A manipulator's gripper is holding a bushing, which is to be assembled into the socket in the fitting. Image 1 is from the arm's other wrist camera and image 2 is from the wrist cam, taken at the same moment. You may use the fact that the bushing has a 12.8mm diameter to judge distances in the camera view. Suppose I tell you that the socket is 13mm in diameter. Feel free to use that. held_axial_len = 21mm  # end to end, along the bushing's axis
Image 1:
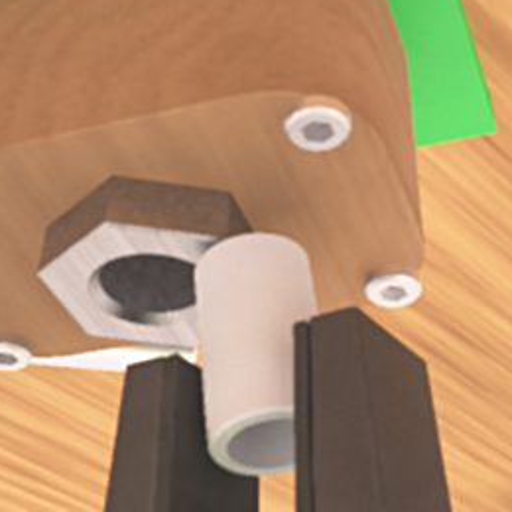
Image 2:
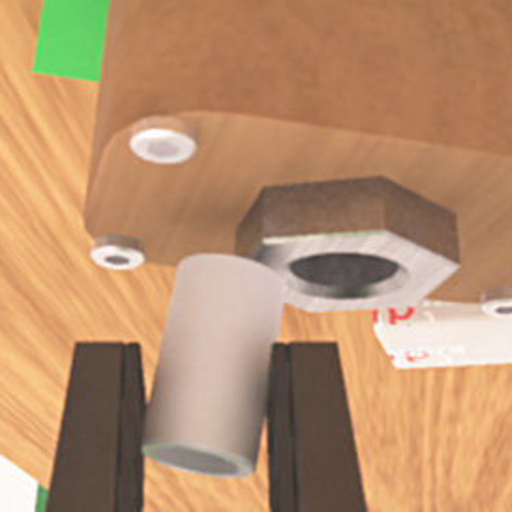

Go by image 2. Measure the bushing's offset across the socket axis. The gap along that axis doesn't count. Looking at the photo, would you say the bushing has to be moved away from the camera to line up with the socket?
Yes
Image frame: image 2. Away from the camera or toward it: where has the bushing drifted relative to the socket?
Toward it
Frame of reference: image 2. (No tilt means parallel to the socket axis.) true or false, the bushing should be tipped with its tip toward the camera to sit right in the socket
true
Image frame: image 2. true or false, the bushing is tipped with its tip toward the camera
false
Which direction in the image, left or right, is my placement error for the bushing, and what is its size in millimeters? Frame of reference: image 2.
Left, 13.1 mm
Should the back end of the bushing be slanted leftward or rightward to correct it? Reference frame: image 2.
It should be slanted rightward.
